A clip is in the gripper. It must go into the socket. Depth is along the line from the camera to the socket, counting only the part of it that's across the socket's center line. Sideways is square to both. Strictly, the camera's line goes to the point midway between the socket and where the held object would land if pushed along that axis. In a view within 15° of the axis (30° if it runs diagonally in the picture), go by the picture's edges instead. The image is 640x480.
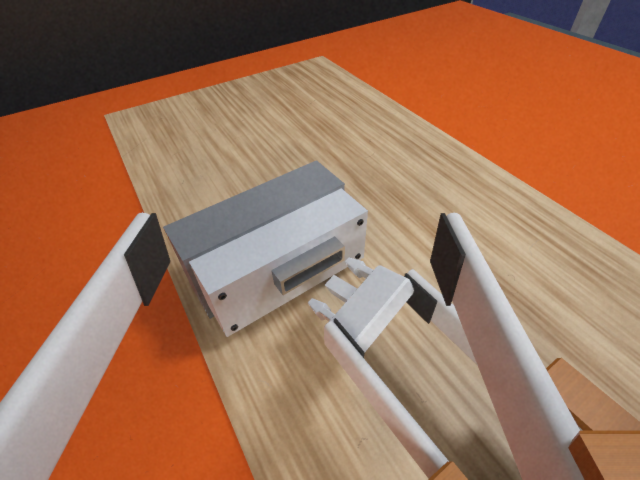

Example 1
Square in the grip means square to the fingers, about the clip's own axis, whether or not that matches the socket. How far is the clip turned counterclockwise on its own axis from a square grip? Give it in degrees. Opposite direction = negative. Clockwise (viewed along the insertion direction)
19
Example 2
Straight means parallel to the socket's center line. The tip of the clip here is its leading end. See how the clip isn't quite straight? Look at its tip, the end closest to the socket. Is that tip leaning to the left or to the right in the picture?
Left
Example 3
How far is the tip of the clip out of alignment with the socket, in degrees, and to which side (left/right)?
11 degrees, left
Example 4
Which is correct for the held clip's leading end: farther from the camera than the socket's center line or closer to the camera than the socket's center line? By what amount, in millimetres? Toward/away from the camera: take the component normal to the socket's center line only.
farther, 4.4 mm
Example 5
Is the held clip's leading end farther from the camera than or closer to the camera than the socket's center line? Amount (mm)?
farther, 4.4 mm
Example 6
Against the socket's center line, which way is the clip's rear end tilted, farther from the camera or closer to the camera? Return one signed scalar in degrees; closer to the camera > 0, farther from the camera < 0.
17
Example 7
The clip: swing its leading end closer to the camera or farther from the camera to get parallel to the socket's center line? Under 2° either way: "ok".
closer
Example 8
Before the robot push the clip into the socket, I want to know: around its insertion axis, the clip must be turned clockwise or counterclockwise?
Clockwise
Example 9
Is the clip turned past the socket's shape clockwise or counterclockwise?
counterclockwise
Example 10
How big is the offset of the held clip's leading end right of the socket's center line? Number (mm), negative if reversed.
2.2
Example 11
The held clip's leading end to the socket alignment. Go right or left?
left
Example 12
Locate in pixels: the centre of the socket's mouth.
[314, 270]
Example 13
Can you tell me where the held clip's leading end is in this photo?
[332, 283]
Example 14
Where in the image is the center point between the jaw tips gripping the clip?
[370, 306]
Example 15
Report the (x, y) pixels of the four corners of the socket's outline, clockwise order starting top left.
[283, 282], [342, 249], [342, 259], [285, 292]
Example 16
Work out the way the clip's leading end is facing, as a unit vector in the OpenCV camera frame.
[-0.59, -0.29, 0.75]
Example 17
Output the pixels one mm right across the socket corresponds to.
1.9
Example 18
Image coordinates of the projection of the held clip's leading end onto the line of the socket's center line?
[326, 283]
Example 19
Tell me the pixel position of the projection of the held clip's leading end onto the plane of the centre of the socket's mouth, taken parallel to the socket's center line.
[320, 270]
